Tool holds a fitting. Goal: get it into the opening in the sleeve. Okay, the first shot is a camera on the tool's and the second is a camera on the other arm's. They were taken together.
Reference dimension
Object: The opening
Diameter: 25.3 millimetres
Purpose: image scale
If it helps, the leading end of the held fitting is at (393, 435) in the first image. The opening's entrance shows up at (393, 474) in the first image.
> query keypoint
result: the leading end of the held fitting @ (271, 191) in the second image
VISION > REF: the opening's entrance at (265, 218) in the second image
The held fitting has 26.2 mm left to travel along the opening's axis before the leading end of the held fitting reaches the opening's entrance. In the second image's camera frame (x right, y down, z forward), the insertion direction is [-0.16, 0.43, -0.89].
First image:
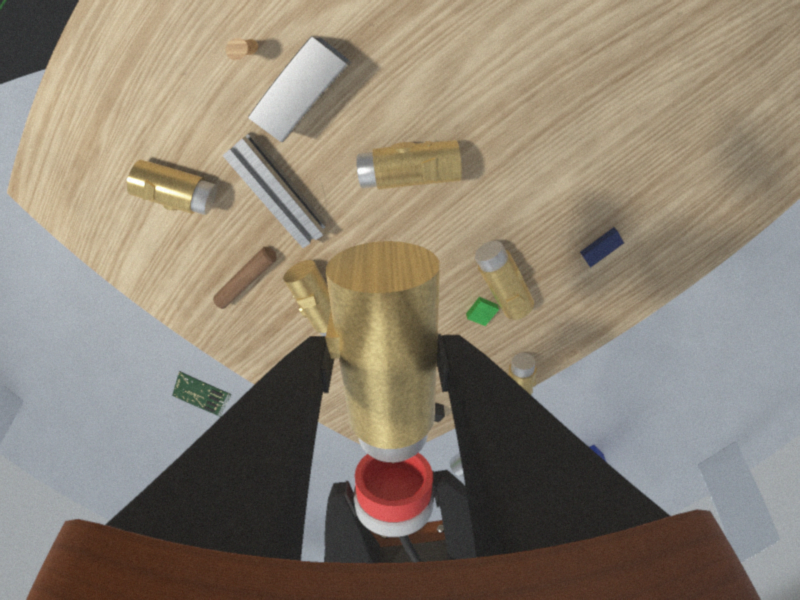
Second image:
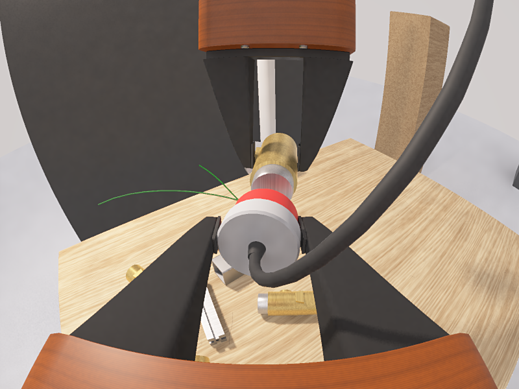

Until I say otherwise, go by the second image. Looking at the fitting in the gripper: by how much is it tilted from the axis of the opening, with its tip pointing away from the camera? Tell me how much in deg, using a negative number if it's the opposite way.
4
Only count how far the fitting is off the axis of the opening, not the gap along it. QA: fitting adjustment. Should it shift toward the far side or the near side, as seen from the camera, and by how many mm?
Far side, 2.0 mm
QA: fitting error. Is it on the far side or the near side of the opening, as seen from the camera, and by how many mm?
Near side, 2.0 mm
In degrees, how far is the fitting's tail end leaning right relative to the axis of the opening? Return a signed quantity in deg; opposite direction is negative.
-3
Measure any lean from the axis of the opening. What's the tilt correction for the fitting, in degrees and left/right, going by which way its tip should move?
3° left
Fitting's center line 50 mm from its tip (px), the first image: (386, 324)
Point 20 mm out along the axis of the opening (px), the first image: (393, 442)
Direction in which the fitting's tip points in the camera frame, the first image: [0.03, 0.85, 0.53]
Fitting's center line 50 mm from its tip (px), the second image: (277, 158)
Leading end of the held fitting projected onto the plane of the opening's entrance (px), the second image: (265, 214)
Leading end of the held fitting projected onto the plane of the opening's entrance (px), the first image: (393, 478)
